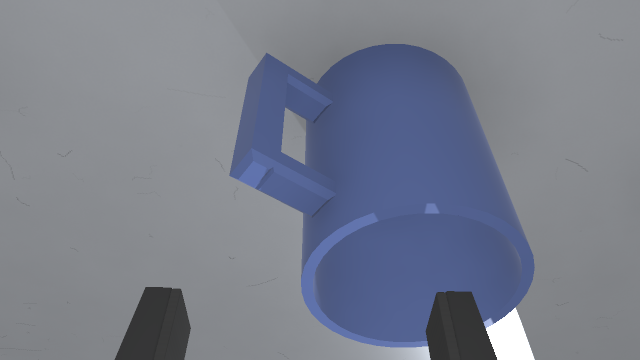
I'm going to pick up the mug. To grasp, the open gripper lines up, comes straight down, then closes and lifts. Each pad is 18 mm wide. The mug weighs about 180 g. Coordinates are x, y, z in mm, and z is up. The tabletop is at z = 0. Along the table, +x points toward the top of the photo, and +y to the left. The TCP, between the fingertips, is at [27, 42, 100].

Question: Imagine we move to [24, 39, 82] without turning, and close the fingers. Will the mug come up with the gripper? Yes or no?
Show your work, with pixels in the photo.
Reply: Open fingertips: [210, 262] and [430, 265]
Their height above the table: 82 mm
Way in: clear.
The fingers overlap it by 4 mm from their tips.
Width at the pads: 5 mm
Once gripped, the pads press on it about 10° from head-on.
Weight: about 180 g
Center of mass: [383, 169], 26 mm horizontally from the middle of where it's gripped
The pads can hold that.
Answer: Yes

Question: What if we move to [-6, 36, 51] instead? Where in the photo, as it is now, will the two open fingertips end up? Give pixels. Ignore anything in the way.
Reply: [242, 250] and [413, 252]
